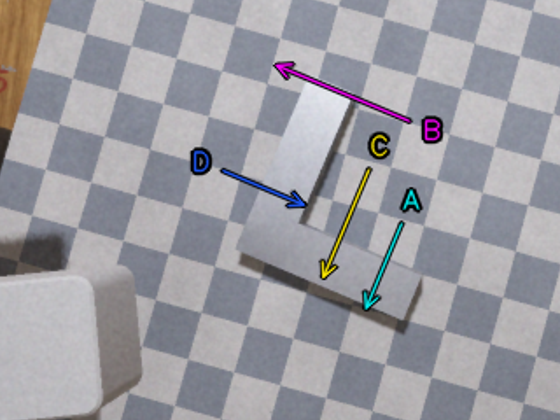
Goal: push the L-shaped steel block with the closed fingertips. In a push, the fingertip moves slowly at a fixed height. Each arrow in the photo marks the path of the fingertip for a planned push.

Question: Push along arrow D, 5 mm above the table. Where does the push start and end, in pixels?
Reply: From (222, 170) to (303, 204)

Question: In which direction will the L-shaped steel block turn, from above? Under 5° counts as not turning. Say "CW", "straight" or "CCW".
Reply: straight
